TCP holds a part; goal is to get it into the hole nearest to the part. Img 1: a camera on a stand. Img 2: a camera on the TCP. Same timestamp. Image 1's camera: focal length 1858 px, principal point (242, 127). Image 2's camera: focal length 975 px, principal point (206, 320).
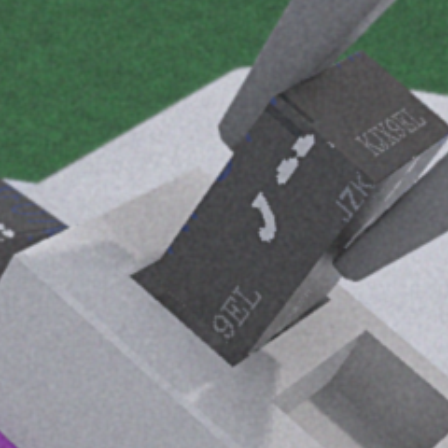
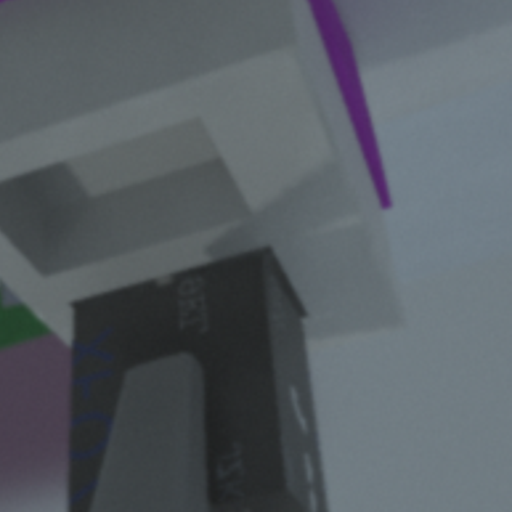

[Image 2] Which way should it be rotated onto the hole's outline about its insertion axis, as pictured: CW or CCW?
CW
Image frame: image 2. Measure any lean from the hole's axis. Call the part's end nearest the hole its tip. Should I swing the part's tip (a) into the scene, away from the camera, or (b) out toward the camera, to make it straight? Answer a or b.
b
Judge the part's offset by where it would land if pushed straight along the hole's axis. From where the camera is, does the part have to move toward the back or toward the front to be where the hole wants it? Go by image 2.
back
